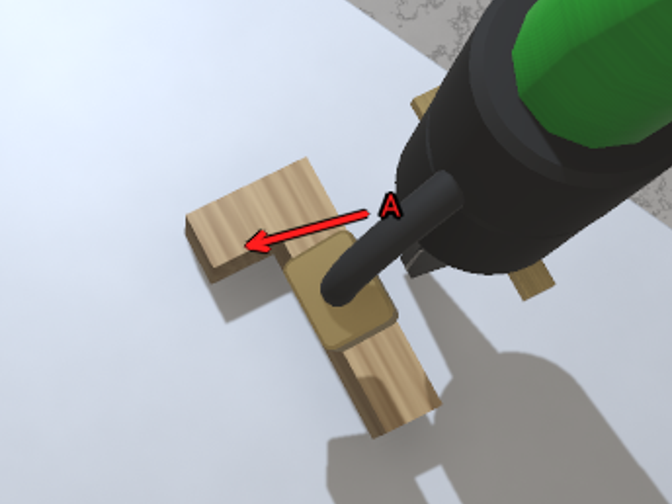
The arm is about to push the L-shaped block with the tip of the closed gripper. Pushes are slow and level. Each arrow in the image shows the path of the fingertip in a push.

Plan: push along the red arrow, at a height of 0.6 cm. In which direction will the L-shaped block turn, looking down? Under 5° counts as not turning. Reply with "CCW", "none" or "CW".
CCW
